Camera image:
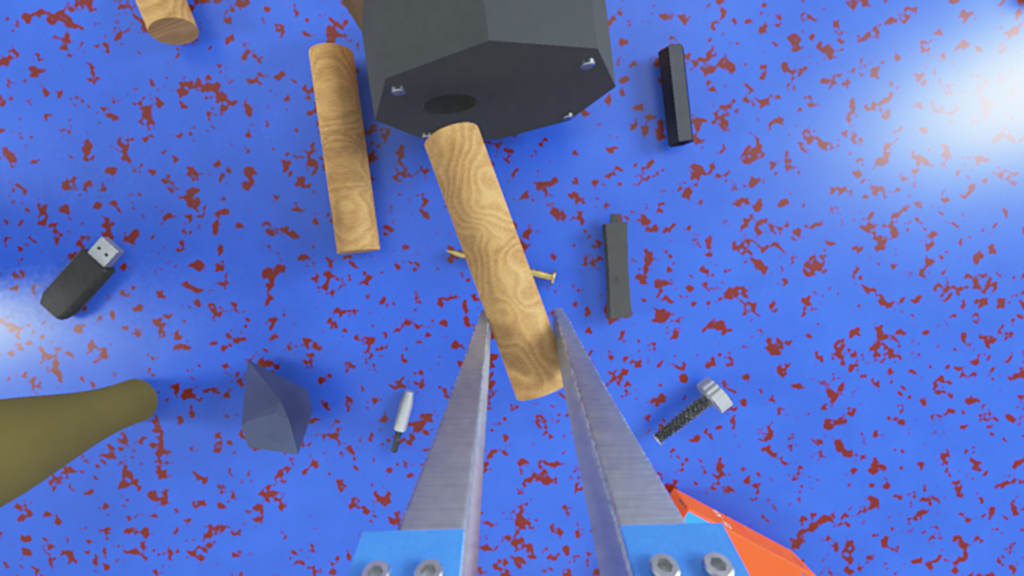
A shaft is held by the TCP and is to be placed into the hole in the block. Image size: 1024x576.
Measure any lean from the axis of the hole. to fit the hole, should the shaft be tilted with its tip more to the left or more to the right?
right
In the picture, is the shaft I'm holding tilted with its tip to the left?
Yes
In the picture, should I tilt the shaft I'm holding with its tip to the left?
No
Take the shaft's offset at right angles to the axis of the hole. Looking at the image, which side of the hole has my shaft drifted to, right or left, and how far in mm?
Left, 1.4 mm
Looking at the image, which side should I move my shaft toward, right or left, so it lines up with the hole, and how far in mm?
Right, 1.4 mm
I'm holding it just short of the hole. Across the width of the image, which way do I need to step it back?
To the right.
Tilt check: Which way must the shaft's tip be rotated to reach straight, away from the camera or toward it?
The tip must be rotated 6° toward the camera.
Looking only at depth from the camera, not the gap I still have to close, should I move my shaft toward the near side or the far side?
Toward the far side.
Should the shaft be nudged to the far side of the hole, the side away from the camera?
Yes
